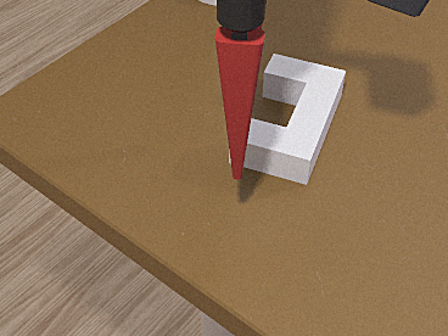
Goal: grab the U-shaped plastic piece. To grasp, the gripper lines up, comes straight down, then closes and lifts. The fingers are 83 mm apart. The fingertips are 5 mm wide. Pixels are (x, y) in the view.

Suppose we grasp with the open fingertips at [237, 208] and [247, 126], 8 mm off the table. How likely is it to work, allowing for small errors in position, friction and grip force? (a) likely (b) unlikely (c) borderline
a
